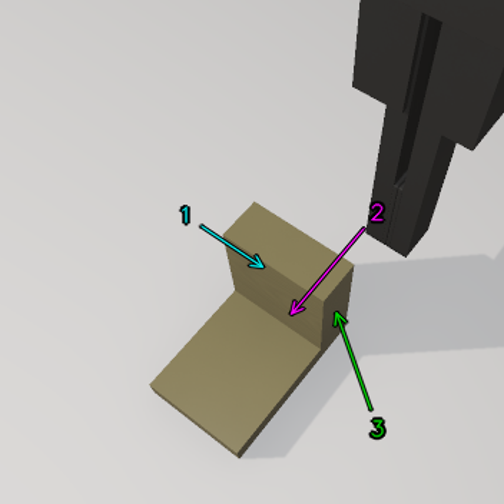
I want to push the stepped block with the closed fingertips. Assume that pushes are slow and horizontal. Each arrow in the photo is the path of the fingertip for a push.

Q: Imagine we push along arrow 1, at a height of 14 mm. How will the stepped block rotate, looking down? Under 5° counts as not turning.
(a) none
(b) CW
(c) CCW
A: b
